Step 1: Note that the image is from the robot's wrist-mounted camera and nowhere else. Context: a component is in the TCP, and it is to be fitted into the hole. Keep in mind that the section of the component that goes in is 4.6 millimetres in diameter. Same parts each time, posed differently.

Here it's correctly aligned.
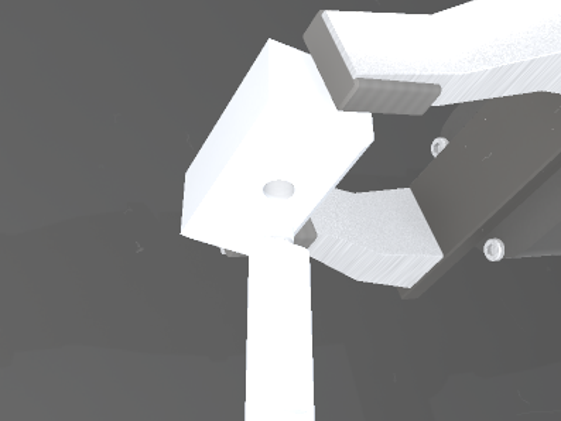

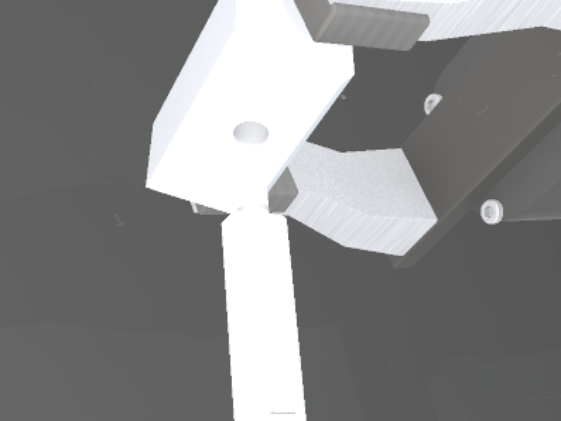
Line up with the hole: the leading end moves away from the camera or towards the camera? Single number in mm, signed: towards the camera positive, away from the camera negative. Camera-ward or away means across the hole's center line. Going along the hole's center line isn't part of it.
3
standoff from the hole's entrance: 7 mm

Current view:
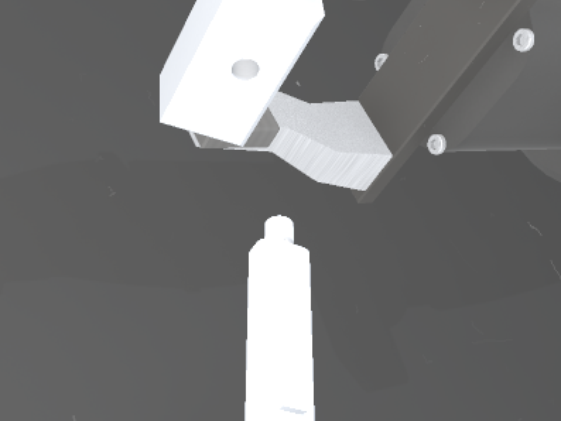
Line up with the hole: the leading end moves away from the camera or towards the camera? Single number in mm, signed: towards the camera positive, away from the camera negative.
-1
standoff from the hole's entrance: 40 mm

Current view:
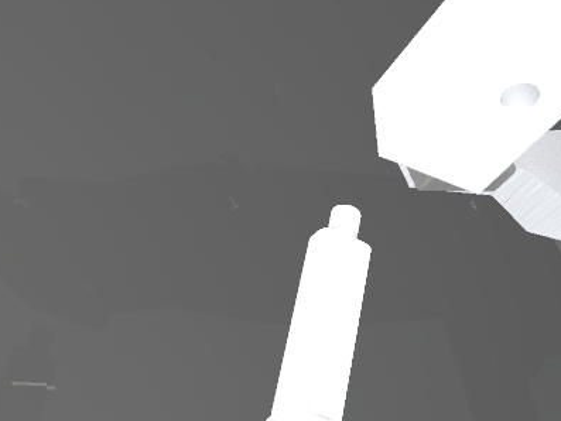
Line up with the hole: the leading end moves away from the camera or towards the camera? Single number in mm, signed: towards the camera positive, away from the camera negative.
18
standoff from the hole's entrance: 1 mm

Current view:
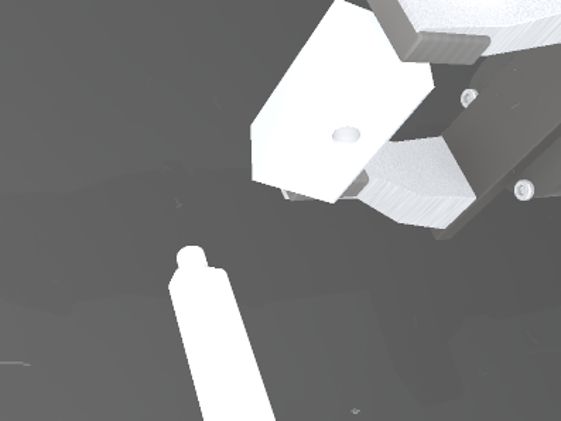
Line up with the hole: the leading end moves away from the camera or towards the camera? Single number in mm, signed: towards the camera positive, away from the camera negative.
-2
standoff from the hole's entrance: 26 mm

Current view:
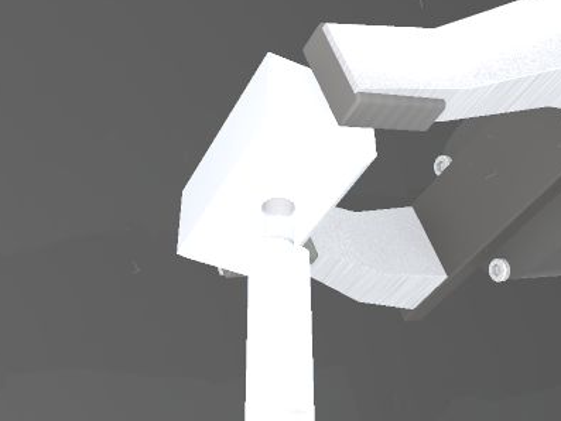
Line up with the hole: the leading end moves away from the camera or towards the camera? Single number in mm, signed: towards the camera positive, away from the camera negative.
2
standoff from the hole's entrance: 2 mm

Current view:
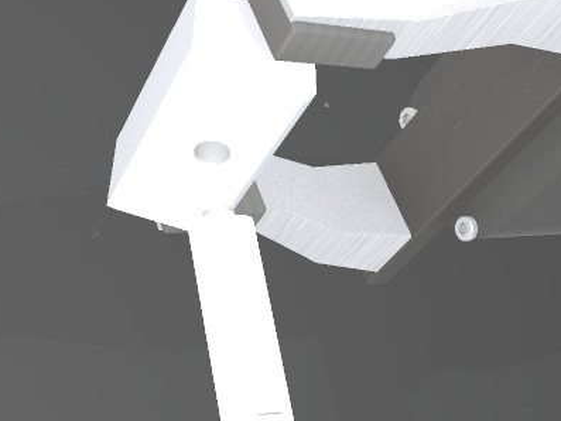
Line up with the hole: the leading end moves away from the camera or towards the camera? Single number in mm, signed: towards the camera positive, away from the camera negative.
3
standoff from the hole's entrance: 3 mm

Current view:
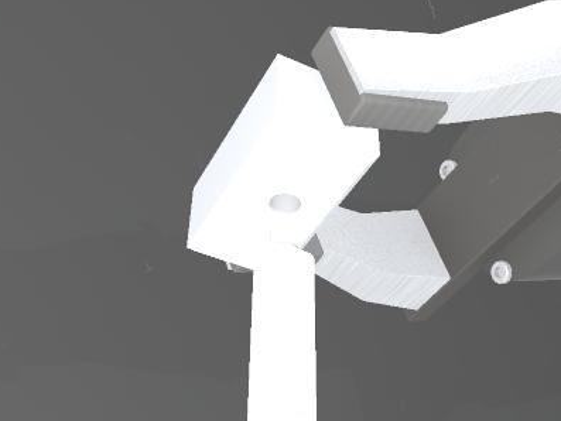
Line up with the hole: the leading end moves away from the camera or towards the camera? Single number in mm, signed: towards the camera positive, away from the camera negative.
0
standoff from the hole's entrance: 6 mm
